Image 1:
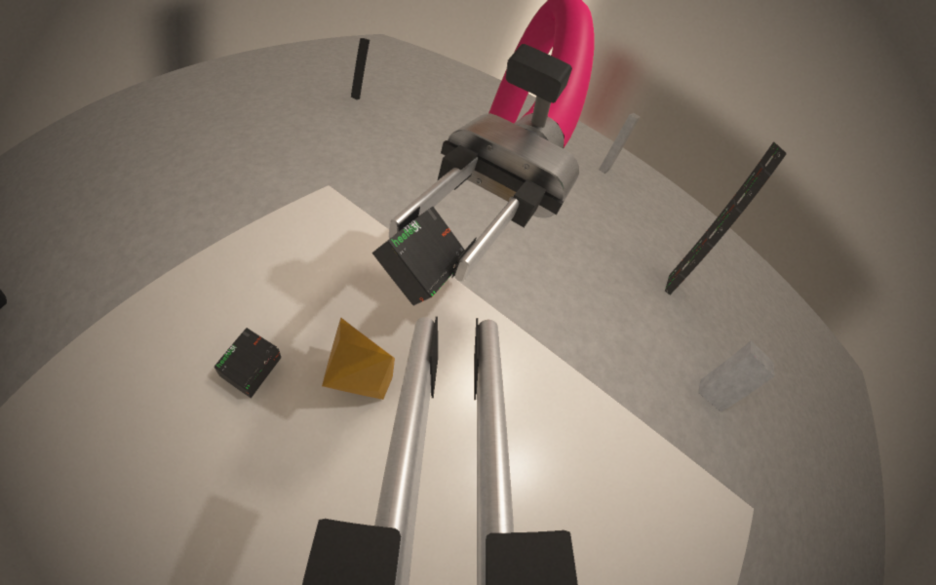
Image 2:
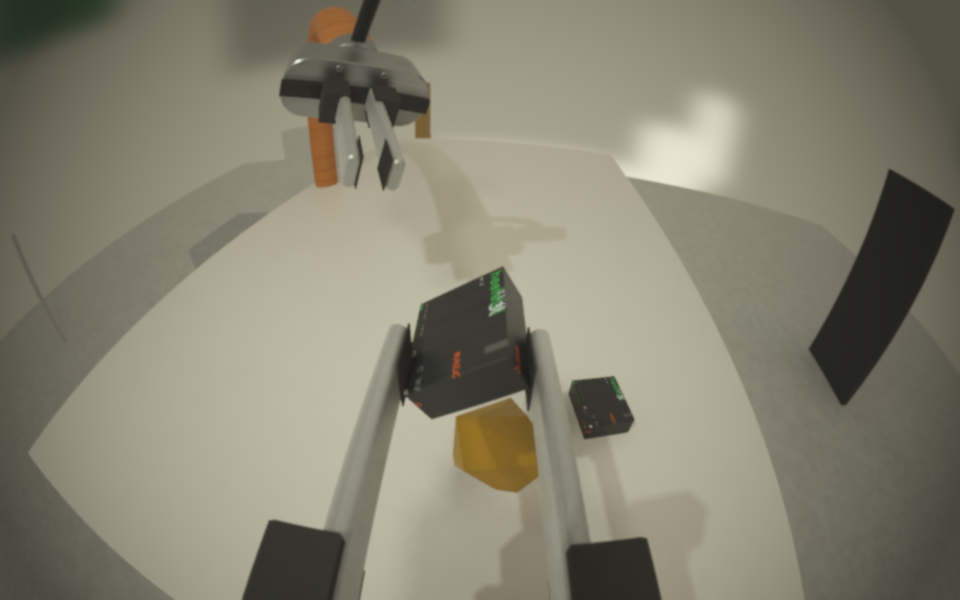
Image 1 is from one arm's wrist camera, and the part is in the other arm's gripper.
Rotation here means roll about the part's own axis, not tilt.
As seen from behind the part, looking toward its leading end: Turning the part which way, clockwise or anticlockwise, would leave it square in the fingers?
Clockwise
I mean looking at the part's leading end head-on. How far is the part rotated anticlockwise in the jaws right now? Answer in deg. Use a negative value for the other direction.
-31
